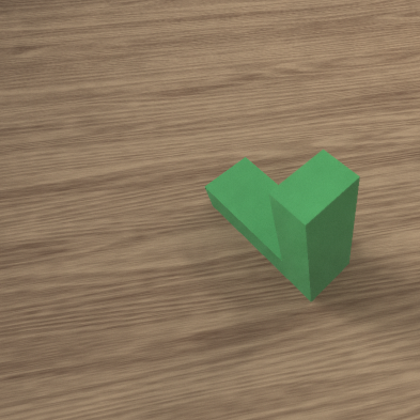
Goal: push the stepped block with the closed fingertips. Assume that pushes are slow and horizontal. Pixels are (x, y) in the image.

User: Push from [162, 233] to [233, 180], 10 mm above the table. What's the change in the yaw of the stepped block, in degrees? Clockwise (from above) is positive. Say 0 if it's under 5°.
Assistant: 25
